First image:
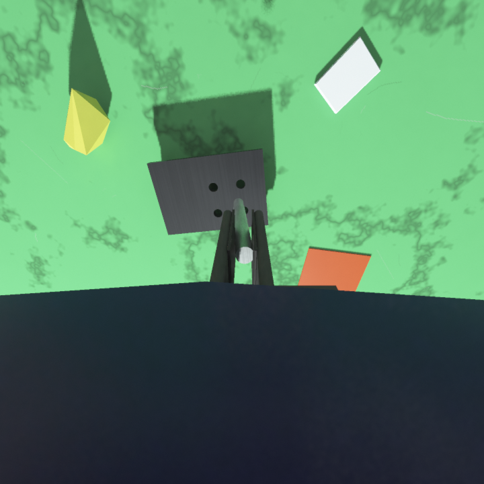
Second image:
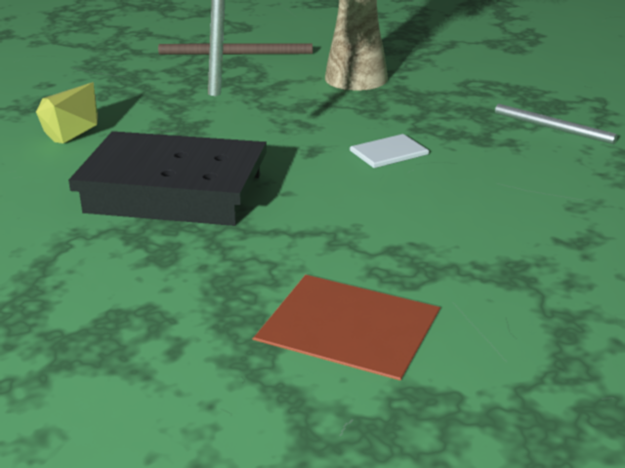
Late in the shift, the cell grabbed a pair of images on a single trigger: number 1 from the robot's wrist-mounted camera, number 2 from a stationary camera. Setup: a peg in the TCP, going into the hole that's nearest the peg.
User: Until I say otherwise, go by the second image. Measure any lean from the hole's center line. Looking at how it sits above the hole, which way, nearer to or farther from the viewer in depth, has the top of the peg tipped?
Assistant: Away from the viewer

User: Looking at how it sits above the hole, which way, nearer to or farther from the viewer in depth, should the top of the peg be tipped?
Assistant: Toward the viewer

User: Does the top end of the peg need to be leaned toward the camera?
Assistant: Yes

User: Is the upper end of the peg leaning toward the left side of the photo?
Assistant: No

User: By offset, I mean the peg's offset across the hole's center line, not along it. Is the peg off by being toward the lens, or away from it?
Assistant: Toward the lens, 3.3 mm.

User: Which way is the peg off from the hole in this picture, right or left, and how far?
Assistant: Left, 1.3 mm
